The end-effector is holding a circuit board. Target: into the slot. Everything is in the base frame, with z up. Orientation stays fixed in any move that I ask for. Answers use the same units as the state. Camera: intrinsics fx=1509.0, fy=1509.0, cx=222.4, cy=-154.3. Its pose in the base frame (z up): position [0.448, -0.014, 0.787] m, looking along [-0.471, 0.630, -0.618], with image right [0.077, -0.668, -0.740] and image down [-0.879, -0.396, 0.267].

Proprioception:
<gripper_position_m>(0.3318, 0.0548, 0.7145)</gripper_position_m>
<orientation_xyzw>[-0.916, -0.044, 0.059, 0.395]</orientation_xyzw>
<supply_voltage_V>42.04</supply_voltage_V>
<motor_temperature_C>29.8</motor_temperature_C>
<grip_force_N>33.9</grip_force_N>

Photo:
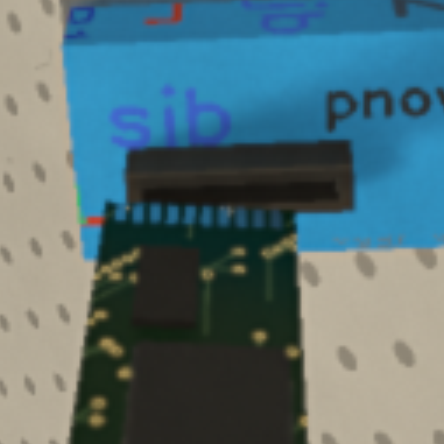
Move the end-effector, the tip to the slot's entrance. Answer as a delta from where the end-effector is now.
(0.0004, -0.0011, -0.0053)

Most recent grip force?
33.9 N
